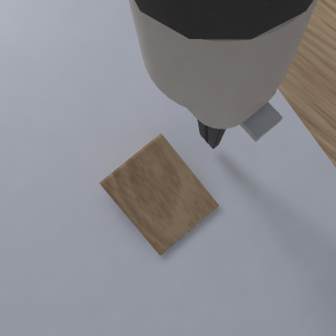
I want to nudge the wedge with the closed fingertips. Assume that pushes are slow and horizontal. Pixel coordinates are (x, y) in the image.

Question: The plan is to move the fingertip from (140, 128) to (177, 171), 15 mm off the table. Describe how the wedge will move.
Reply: It slides, and turns clockwise by about 40° (seen from above).
